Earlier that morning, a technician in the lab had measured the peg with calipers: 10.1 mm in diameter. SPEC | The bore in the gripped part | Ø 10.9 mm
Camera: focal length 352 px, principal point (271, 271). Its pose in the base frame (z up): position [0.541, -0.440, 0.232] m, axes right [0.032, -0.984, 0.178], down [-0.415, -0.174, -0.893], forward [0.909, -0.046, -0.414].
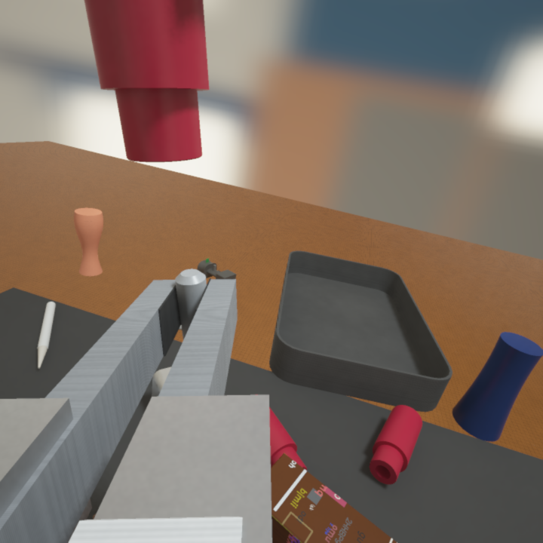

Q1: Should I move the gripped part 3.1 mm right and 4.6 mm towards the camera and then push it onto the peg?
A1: Not yet. That move goes the wrong way. Move the gripped part 3.1 mm right and 4.6 mm away from the camera. Then slide it straight on.
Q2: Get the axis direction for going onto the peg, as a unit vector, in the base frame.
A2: [0.02, -0.18, -0.98]
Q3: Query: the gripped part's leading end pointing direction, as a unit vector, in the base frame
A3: [0.02, -0.18, -0.98]
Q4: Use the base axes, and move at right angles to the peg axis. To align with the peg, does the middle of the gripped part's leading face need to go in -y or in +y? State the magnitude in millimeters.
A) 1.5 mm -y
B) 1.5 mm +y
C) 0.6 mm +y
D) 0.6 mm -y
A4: A
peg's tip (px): (189, 272)
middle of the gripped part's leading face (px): (165, 157)
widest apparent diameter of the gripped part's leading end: 76 px
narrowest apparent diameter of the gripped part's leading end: 10 px
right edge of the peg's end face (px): (199, 271)
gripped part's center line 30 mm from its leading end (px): (148, 25)
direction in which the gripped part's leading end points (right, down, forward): [0.00, 0.90, 0.43]
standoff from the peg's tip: 37.8 mm
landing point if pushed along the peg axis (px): (181, 280)
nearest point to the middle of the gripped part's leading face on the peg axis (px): (176, 154)
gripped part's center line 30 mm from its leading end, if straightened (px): (148, 25)
